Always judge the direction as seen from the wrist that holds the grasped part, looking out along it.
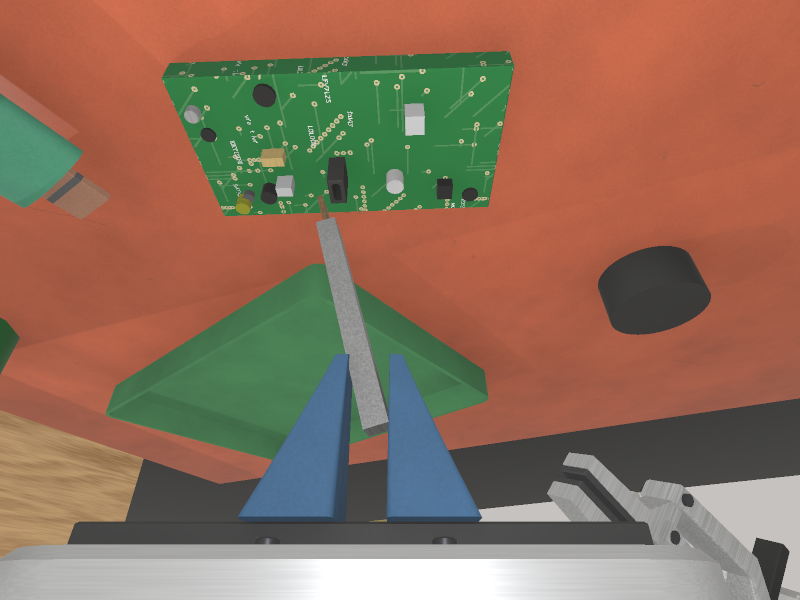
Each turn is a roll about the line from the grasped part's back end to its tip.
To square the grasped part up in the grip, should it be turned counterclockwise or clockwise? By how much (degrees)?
Clockwise, 6.9 degrees
